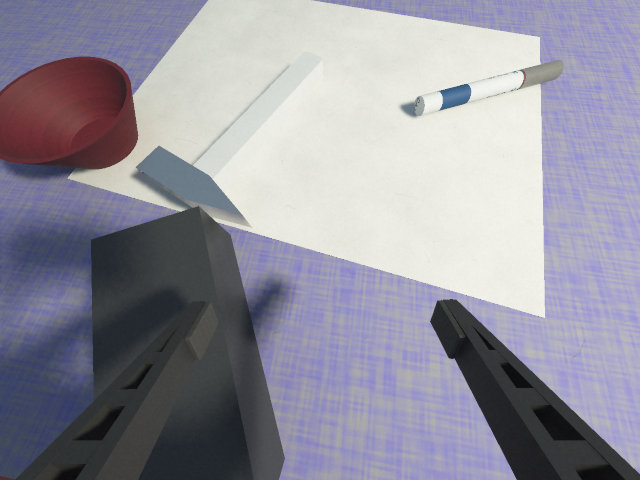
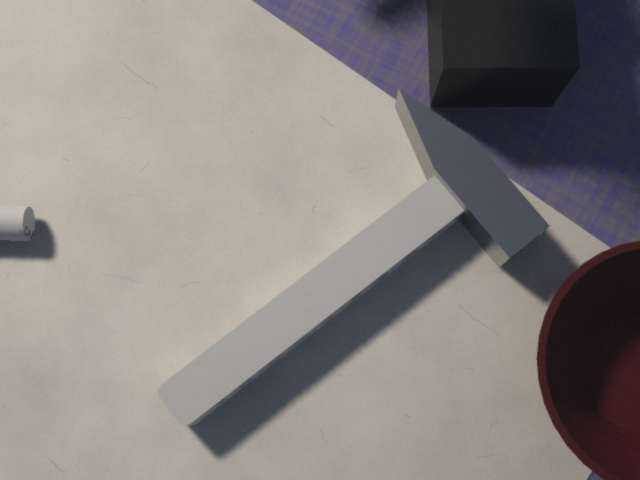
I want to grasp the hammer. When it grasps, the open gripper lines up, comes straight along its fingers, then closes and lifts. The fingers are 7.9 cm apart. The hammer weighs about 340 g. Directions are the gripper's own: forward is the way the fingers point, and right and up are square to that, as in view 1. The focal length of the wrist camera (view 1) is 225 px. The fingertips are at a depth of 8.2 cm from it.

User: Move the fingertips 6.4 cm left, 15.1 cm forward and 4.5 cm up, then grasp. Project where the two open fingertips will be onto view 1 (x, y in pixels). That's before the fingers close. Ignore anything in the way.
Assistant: [198, 134] and [291, 133]

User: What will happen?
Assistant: It's held firmly, and lifts cleanly.

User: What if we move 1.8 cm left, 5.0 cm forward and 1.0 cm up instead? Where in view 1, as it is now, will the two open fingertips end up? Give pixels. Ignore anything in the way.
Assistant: [214, 225] and [362, 223]

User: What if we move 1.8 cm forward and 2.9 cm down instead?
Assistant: [244, 324] and [403, 323]

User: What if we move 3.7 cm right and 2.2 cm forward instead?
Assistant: [318, 272] and [495, 270]
